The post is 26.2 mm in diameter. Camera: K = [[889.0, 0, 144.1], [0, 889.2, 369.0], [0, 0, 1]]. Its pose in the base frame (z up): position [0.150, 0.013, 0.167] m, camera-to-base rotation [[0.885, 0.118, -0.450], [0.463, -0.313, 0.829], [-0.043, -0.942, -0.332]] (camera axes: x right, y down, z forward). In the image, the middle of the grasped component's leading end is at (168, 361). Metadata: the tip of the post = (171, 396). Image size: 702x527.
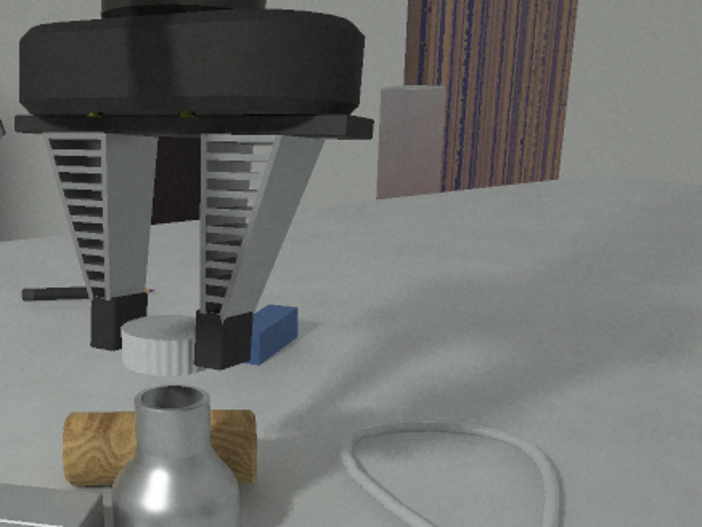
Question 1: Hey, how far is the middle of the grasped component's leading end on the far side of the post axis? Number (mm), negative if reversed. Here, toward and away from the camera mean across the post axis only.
1.8
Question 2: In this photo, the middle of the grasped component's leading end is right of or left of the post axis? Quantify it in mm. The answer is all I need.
left, 0.8 mm
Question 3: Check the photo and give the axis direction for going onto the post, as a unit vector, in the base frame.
[0.00, 0.00, -1.00]
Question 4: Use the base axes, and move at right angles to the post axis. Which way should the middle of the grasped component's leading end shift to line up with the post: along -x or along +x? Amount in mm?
+x, 1.5 mm
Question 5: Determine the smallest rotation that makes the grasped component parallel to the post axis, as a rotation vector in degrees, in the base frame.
[2, -1, 0]
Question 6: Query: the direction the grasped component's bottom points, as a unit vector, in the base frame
[-0.02, -0.03, -1.00]
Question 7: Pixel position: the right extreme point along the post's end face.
(208, 395)
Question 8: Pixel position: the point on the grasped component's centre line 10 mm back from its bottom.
(168, 333)
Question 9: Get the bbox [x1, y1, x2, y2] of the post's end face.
[135, 383, 208, 410]
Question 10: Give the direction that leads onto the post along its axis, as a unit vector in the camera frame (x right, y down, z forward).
[0.04, 0.94, 0.33]
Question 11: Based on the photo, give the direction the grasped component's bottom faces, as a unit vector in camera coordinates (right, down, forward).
[0.01, 0.95, 0.32]
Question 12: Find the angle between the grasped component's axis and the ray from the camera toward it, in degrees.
72°
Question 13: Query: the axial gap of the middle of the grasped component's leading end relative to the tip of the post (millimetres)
12.5 mm
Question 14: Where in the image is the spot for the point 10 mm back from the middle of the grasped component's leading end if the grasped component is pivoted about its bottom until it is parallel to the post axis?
(167, 333)
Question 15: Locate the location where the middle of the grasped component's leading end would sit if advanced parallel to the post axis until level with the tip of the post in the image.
(169, 394)
